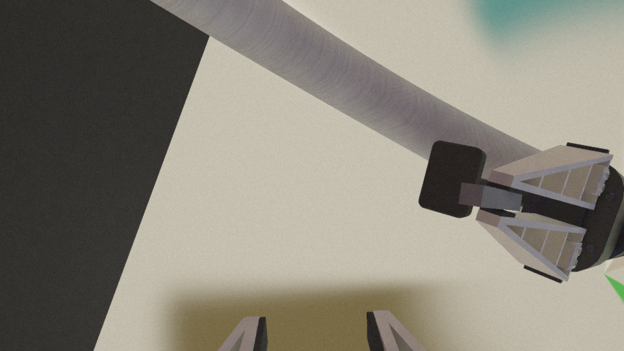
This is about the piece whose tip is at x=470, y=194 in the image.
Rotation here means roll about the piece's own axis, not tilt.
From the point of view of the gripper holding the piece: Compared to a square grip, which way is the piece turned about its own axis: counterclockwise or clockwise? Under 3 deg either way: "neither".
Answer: clockwise
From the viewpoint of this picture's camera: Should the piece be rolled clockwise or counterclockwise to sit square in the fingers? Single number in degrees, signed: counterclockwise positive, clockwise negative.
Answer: -9.4
